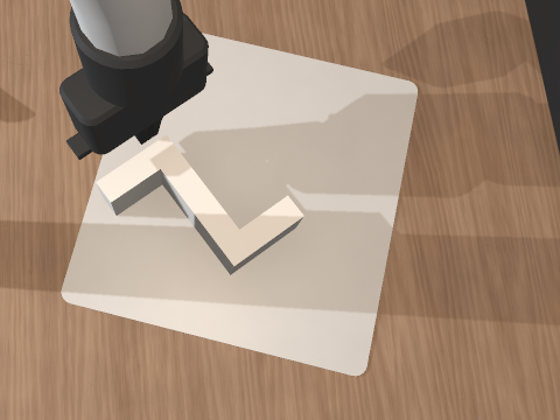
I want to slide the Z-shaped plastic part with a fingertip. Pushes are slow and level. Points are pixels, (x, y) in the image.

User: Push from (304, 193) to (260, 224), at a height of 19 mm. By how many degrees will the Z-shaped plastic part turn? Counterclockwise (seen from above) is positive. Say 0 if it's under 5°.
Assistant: -16
